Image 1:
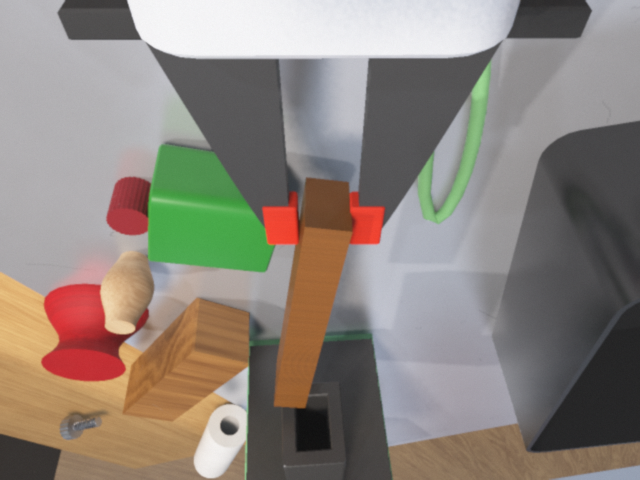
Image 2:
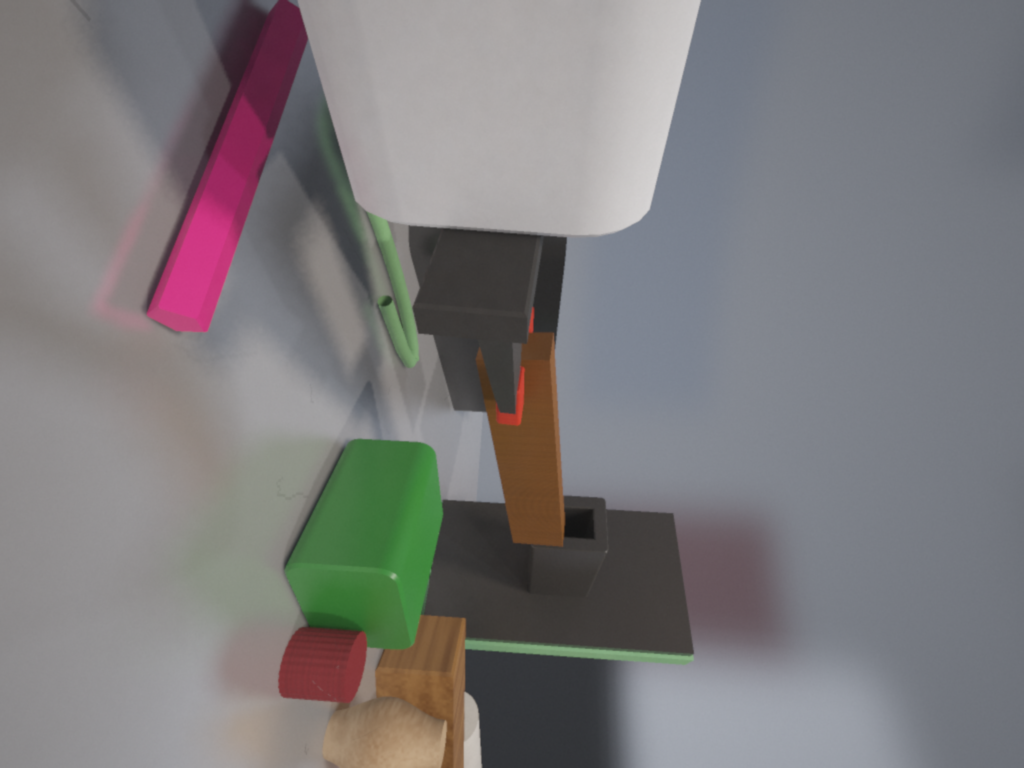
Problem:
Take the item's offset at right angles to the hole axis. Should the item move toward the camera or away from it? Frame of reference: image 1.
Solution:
toward

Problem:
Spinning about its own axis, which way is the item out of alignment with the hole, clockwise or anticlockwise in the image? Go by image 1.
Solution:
It's out clockwise.

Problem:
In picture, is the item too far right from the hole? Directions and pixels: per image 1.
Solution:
No

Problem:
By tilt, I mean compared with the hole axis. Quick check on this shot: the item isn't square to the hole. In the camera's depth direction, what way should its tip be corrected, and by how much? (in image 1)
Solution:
Away from the camera, 6°

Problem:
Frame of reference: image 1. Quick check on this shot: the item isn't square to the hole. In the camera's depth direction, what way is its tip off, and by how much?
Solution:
Toward the camera, 6°

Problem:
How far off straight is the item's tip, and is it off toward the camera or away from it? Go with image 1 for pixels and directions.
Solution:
6°, toward the camera

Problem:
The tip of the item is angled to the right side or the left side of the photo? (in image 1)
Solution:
It is angled to the left side.
